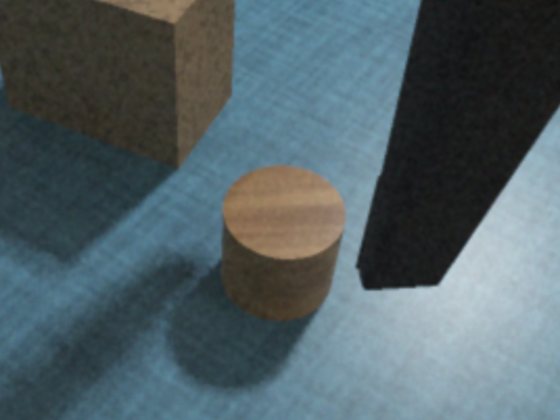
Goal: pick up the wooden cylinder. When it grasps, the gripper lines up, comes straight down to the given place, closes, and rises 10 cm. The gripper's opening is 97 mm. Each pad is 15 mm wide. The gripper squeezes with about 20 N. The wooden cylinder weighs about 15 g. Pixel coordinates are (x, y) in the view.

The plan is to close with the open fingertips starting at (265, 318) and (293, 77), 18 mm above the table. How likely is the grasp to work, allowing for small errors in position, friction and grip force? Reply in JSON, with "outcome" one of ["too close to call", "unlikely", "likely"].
{"outcome": "likely"}
